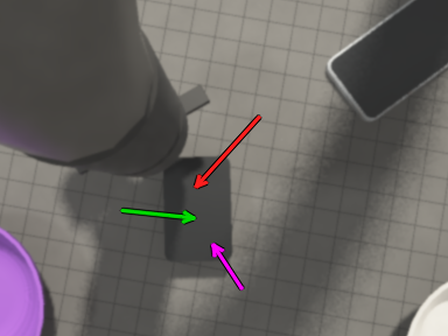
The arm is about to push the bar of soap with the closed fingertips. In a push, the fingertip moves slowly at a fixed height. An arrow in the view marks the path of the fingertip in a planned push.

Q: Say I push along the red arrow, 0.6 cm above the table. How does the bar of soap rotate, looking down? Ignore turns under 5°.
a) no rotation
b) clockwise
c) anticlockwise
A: c
